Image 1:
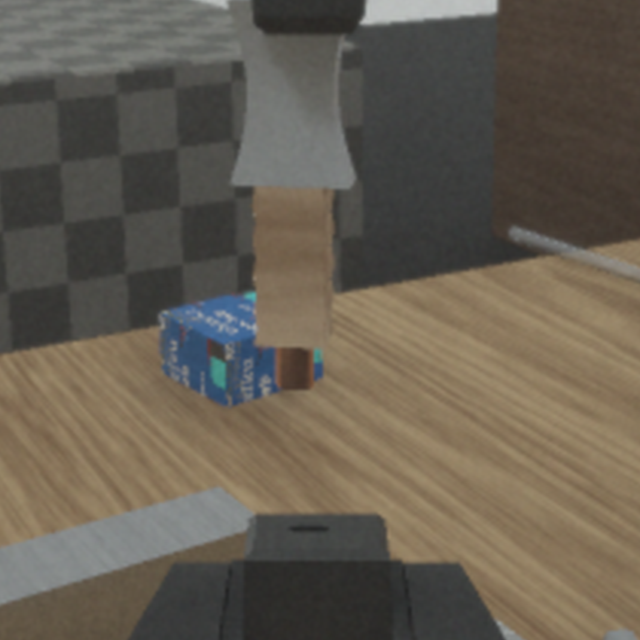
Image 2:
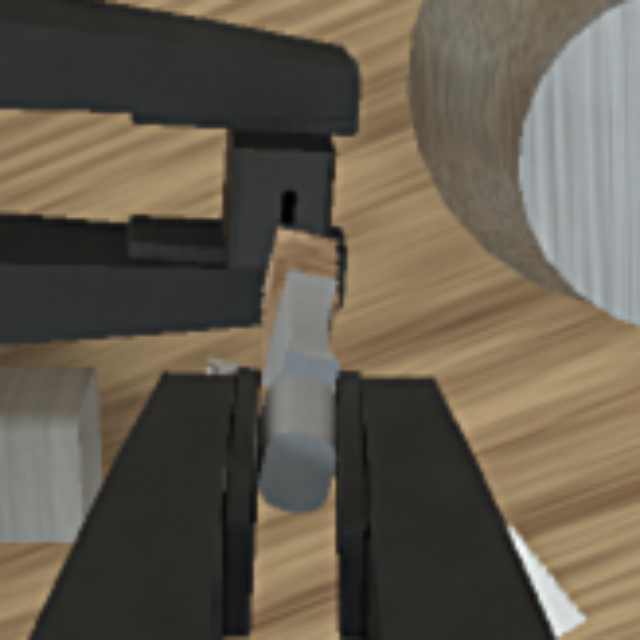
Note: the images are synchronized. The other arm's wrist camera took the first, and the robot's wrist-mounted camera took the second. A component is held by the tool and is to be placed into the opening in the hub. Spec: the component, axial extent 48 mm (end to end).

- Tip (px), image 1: [295, 388]
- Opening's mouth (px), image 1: [310, 528]
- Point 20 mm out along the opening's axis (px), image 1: [309, 336]
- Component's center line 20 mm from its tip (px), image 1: [293, 193]
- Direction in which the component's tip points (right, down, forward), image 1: [0.00, 0.96, 0.27]
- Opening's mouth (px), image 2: [288, 208]
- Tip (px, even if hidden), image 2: [300, 246]
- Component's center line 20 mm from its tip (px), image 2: [299, 326]
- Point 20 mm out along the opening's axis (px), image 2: [305, 280]
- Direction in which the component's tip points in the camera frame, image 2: [0.04, -0.23, 0.97]
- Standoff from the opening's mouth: 15 mm
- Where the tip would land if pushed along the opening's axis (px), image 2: [288, 196]
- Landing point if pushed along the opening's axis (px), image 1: [295, 528]
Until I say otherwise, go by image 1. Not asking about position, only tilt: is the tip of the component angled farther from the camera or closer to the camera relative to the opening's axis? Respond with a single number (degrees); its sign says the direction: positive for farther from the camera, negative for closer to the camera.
+5.4
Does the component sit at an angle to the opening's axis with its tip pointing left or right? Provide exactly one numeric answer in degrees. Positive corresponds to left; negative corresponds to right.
-0.3
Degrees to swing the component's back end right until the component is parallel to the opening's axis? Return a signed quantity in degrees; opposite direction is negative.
+0.3
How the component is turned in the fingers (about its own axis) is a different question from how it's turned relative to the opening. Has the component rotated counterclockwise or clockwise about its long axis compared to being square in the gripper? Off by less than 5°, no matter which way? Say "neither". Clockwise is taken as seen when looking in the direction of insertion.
Clockwise
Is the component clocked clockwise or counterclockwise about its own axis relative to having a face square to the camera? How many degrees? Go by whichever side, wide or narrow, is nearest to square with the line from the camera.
Unclear from this view: somewhere between 21.0° clockwise and 17.0° counterclockwise. A closer look or another angle would help.
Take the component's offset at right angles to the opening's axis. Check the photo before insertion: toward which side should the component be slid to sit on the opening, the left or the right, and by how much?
The right, 1 mm
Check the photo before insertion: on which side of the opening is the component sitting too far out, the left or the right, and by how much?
The left, 1 mm
